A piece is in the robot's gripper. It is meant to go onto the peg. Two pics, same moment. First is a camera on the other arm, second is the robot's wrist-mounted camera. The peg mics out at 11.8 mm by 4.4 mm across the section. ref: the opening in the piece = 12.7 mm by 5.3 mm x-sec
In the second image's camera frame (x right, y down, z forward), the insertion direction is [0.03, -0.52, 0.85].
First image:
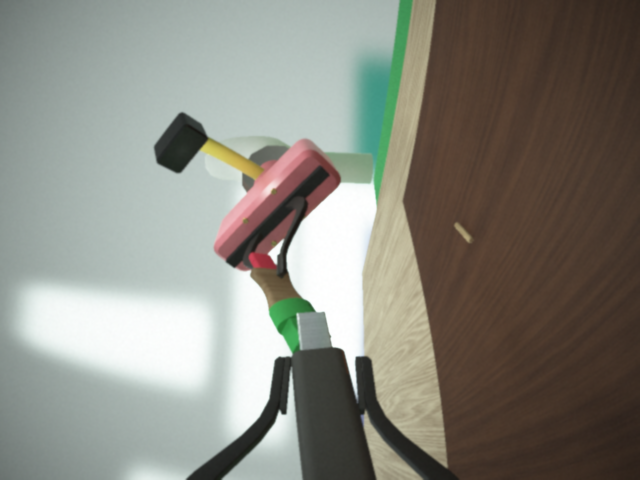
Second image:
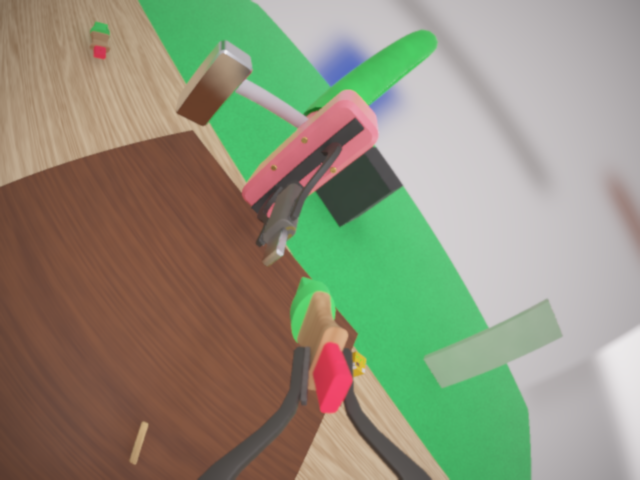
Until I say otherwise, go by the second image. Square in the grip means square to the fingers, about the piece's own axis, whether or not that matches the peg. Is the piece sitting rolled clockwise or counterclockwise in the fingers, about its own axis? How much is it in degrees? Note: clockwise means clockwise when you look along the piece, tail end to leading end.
clockwise, 18°

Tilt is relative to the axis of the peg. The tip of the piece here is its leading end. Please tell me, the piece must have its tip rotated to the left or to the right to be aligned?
To the right.

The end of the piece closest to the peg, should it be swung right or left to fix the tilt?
It should be swung right.

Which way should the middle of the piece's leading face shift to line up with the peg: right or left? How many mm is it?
left, 19.7 mm

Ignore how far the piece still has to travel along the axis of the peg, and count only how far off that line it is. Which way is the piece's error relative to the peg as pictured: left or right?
Right

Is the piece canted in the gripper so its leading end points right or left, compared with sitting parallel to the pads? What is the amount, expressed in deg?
left, 10°

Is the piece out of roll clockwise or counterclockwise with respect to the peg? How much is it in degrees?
counterclockwise, 27°

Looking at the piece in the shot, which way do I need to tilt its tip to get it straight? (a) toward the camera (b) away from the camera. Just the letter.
a

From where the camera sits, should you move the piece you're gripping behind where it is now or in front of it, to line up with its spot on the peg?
In front

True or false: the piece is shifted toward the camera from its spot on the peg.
False

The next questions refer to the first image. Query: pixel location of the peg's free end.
[311, 314]

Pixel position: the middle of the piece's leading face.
[312, 345]

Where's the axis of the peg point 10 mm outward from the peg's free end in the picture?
[308, 298]

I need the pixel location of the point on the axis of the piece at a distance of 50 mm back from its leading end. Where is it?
[273, 280]

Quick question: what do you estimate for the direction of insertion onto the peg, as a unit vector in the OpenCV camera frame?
[0.13, 0.49, -0.86]

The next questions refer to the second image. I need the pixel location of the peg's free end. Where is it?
[271, 259]

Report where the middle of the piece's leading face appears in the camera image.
[306, 296]

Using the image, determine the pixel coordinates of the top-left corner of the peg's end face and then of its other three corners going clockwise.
[262, 263], [276, 252], [280, 255], [266, 267]

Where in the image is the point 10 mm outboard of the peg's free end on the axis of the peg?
[268, 272]

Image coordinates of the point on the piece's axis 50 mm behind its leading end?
[322, 351]

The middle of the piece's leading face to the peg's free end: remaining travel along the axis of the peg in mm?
4.6 mm

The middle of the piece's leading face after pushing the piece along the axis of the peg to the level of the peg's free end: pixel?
[307, 290]

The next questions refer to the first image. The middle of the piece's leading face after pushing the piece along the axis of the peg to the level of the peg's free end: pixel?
[313, 352]
